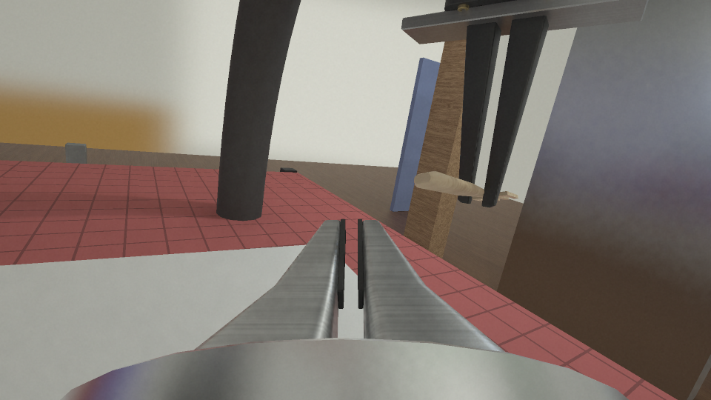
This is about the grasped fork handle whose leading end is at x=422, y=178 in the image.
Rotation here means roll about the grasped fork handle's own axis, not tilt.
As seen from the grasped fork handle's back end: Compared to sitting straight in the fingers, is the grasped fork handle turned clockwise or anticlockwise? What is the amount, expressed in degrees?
clockwise, 18 degrees
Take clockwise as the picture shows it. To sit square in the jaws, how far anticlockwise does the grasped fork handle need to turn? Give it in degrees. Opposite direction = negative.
-18
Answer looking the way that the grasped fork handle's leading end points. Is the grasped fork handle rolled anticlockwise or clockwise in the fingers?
clockwise
